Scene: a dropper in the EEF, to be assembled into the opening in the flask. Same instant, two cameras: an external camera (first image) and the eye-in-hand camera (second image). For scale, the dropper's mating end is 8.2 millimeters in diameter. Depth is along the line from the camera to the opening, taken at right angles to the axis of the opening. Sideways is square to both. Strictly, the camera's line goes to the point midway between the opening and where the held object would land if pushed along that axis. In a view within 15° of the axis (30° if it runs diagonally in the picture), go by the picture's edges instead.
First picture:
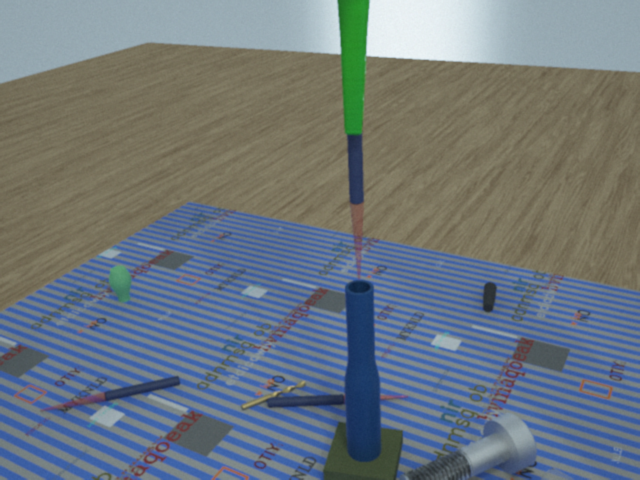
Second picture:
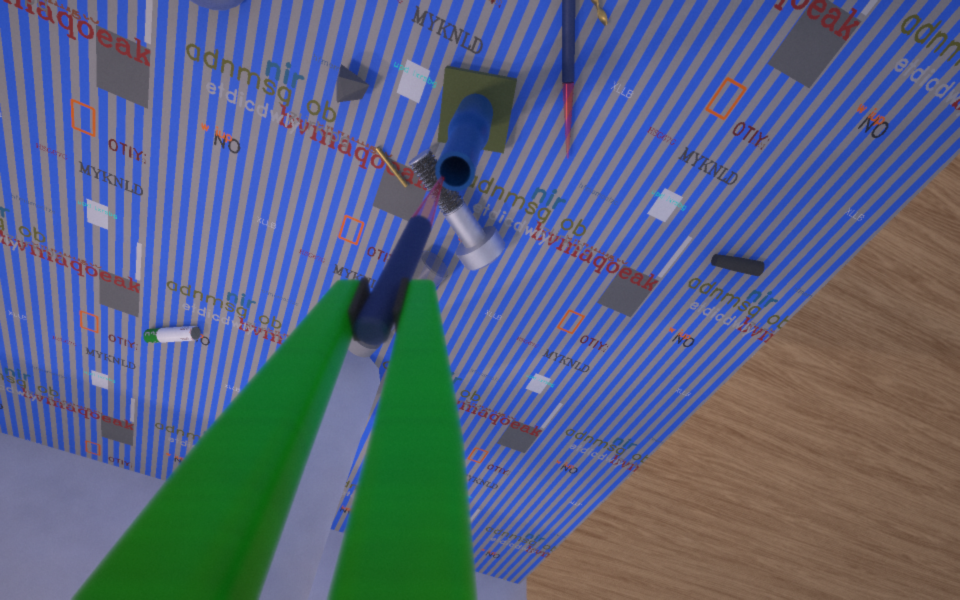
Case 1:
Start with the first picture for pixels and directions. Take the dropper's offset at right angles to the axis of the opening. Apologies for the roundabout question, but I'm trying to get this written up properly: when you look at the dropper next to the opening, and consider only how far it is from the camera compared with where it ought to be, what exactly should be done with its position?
Move it farther from the camera
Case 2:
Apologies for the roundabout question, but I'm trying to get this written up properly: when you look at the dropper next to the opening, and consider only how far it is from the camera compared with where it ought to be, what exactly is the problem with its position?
It's too close to the camera
